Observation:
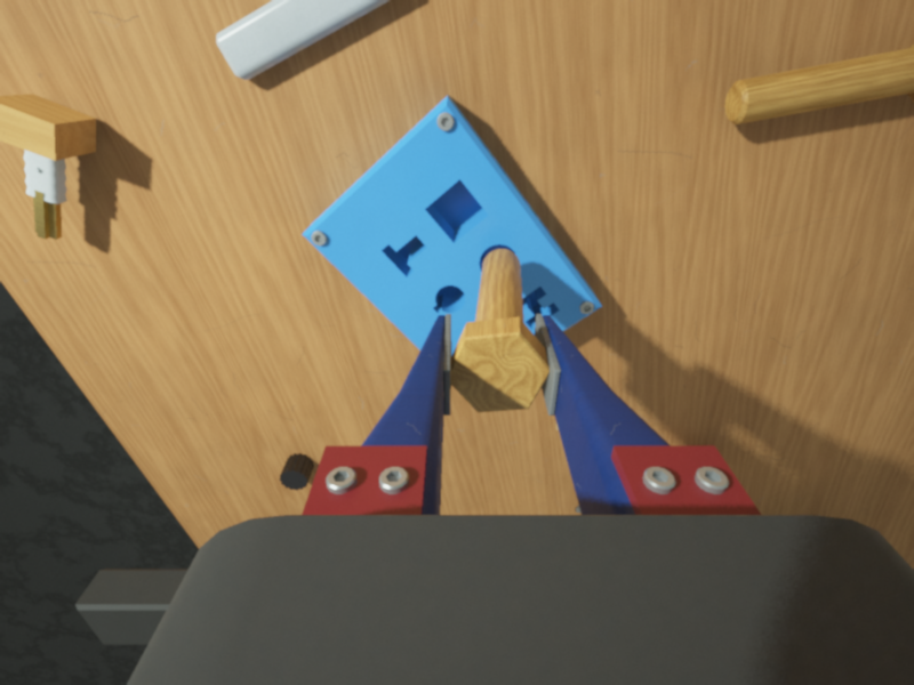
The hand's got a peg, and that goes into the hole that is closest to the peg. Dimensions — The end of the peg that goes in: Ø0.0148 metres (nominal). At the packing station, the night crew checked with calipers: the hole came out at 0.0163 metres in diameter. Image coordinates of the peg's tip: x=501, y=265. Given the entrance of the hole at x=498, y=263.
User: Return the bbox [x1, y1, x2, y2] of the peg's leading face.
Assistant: [486, 251, 516, 279]
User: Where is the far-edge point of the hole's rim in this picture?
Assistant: x=502, y=280
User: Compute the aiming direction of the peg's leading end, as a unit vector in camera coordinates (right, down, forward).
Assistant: [0.10, -0.50, 0.86]
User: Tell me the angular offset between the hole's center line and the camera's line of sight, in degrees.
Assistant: 22°
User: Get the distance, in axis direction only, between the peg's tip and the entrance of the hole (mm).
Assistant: 13.2 mm
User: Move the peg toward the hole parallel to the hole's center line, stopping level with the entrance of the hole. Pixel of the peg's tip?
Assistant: x=498, y=254
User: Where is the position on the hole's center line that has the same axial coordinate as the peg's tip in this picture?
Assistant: x=501, y=275
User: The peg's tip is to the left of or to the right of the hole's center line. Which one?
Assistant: right
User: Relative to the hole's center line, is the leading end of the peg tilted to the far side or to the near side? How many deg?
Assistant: far side, 2°
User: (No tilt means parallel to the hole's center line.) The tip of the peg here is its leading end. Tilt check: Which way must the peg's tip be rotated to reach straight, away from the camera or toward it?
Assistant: The tip must be rotated 2° toward the camera.
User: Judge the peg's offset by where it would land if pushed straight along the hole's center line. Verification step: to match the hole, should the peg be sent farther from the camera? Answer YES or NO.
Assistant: YES
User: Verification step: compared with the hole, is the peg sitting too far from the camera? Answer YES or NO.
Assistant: NO
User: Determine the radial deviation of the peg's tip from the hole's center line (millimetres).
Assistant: 3.9 mm
